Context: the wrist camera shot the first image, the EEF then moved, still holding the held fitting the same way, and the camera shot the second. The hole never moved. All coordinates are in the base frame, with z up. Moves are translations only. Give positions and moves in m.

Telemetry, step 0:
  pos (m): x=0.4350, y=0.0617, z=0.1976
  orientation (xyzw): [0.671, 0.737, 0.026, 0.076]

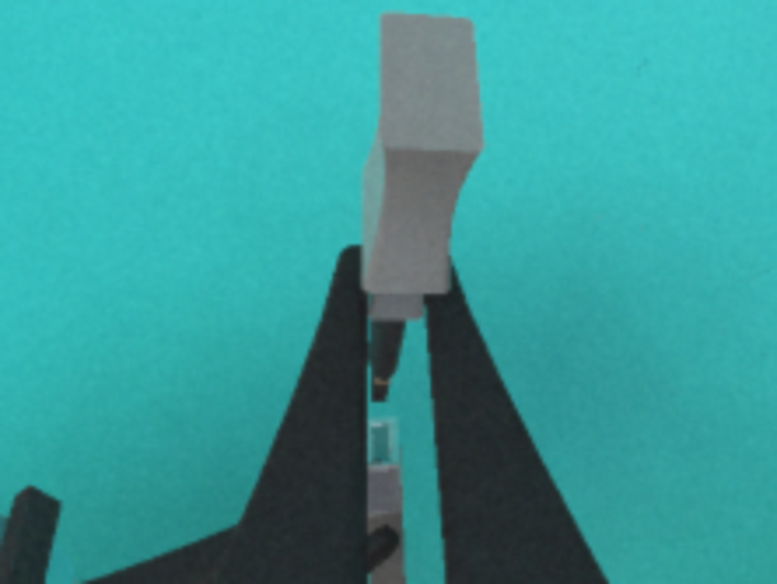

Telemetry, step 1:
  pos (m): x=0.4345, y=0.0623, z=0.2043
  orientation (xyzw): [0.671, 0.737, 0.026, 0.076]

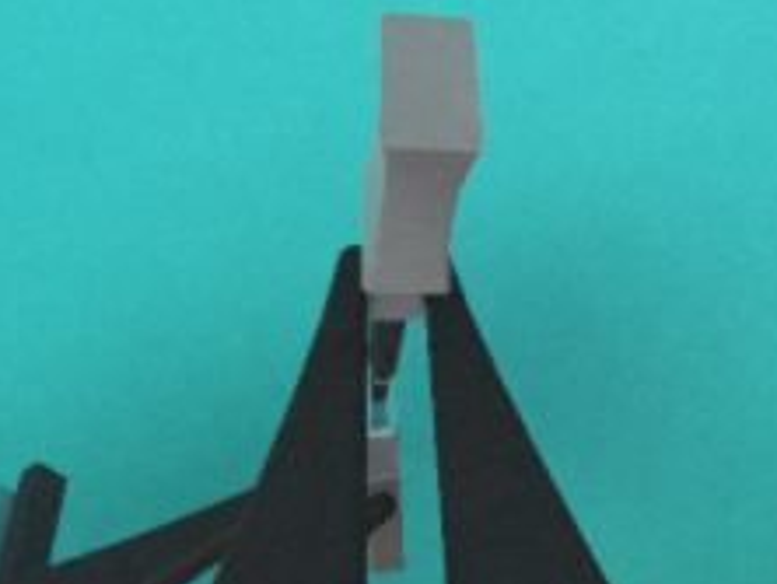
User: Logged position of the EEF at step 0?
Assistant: x=0.4350, y=0.0617, z=0.1976

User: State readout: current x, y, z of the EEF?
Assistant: x=0.4345, y=0.0623, z=0.2043

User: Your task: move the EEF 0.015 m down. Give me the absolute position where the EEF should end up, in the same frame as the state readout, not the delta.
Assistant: x=0.4345, y=0.0623, z=0.1893

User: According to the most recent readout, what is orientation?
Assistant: [0.671, 0.737, 0.026, 0.076]
